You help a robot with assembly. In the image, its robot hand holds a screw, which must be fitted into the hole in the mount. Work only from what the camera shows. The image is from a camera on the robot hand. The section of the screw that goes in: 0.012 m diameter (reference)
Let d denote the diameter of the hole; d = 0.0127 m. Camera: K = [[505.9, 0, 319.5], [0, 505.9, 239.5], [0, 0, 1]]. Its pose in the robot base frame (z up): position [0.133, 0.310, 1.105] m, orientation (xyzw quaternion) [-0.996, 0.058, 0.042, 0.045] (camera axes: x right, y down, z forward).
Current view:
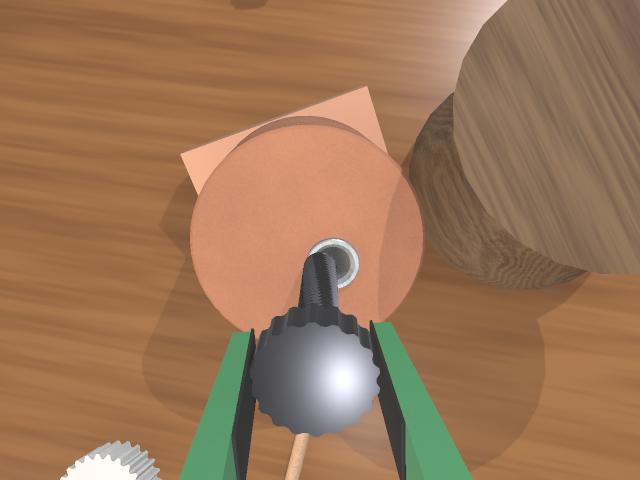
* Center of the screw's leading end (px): [320, 267]
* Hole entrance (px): [333, 265]
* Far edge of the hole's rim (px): [335, 281]
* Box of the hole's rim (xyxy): [315, 248, 350, 281]
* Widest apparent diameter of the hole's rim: 36 px
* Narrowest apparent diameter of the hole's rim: 33 px
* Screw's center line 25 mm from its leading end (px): [318, 296]
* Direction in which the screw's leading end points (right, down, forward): [0.02, -0.31, 0.95]
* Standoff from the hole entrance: 1.4 mm
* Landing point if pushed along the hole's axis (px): [320, 265]
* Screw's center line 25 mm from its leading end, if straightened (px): [323, 295]

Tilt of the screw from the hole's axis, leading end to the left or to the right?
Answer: Right

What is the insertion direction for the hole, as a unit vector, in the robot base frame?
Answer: [-0.08, 0.39, -0.92]

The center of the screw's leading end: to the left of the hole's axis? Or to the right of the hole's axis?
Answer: Left

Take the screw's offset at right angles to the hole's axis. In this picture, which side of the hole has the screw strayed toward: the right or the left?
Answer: It has strayed toward the left.

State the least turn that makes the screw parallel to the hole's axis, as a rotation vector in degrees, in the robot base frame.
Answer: [0, 3, 1]

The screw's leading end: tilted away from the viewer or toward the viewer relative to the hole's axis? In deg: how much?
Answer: 0 deg
